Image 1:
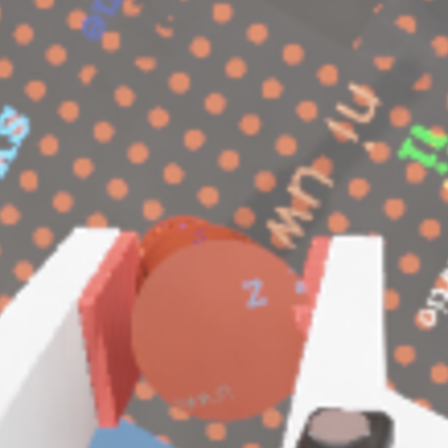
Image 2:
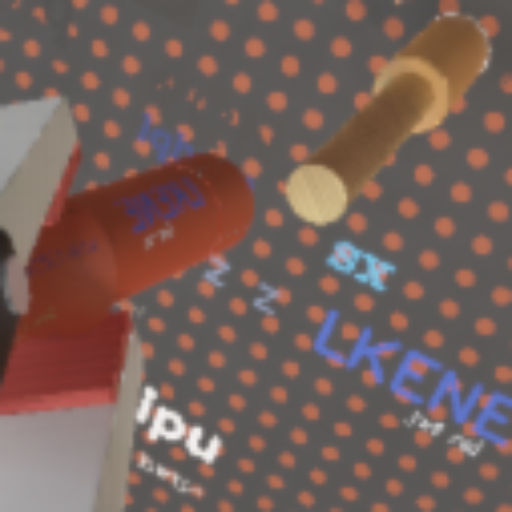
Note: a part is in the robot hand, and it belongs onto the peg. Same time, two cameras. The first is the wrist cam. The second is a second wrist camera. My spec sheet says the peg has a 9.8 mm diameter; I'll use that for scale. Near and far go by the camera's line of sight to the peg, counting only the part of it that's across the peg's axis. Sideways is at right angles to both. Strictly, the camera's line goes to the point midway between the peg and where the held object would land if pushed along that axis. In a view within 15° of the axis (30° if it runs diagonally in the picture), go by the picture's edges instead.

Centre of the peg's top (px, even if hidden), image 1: (173, 333)
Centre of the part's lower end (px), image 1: (184, 265)
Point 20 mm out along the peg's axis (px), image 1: (155, 354)
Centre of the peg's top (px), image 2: (316, 194)
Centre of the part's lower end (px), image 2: (209, 201)
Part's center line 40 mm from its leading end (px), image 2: (55, 264)
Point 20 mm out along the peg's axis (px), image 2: (265, 246)
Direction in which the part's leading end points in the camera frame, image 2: [0.41, -0.02, 0.91]
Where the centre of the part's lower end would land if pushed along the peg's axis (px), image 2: (240, 175)
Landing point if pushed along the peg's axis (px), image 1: (193, 258)

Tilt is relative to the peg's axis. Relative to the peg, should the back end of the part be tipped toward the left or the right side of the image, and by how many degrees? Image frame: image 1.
Toward the left side, 11 degrees

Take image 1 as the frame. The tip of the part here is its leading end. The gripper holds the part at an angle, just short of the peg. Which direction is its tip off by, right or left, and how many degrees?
Left, 11 degrees

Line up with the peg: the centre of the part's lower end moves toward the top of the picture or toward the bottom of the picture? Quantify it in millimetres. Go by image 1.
Down, 12.4 mm

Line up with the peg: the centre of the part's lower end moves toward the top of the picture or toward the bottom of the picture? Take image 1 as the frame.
Down

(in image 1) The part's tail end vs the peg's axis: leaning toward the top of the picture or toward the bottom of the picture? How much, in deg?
Down, 1°

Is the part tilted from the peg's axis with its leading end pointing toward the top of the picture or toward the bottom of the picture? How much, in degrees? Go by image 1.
Up, 1°

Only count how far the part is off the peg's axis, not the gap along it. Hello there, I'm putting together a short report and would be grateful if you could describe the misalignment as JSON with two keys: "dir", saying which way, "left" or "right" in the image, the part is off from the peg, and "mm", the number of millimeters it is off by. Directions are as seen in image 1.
{"dir": "right", "mm": 3.4}

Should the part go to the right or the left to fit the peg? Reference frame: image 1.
It should go to the left.
